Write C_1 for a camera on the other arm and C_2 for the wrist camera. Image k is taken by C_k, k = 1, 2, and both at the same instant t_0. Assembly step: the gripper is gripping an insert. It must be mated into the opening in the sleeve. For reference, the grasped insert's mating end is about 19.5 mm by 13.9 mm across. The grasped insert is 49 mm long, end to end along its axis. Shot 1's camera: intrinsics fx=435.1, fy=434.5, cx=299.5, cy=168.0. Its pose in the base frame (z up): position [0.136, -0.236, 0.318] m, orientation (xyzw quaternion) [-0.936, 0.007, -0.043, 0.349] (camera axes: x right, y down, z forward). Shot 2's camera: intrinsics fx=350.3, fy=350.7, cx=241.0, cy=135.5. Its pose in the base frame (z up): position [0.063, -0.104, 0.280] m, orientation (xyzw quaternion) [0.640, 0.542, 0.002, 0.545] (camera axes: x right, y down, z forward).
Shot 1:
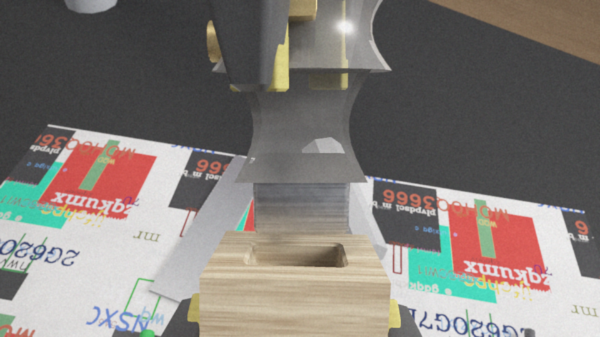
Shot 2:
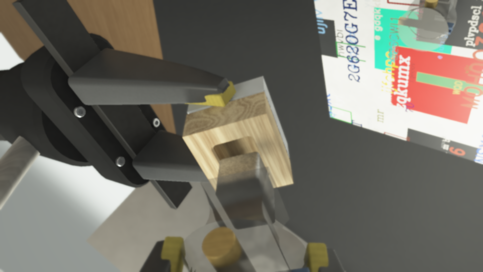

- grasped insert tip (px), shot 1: x=301, y=224
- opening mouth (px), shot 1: x=296, y=252
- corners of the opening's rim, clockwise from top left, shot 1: x=253, y=240, x=339, y=243, x=345, y=266, x=245, y=263
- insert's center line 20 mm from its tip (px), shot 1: x=301, y=132
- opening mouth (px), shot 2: x=241, y=161
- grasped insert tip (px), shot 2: x=247, y=174
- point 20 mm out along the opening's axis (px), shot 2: x=241, y=207
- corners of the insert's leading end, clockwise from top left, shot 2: x=220, y=159, x=258, y=150, x=273, y=188, x=238, y=195
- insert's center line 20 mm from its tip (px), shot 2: x=245, y=222
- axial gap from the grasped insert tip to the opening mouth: 5.8 mm
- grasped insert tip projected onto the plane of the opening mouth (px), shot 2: x=247, y=162
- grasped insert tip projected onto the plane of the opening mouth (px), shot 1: x=300, y=249

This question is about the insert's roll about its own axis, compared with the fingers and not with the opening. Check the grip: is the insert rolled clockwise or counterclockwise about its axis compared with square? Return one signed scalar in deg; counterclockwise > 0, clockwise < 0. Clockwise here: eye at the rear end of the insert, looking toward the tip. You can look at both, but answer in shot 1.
20

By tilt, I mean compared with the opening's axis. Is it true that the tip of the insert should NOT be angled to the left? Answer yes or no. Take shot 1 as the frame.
no

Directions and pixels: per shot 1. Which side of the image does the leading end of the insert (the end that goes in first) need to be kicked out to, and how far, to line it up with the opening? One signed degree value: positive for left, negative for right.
2°

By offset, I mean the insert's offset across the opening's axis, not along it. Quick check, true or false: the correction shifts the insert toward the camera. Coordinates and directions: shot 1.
True

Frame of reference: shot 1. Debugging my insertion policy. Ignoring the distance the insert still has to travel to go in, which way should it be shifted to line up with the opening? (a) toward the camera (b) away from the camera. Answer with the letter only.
a

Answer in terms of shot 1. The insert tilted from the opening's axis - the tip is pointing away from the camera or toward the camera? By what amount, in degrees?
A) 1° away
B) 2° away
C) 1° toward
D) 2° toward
B

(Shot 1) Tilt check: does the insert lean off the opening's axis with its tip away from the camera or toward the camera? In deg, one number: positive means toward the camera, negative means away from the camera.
-2

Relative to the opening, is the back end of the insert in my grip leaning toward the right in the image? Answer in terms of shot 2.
No

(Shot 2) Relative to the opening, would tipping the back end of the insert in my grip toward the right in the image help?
Yes
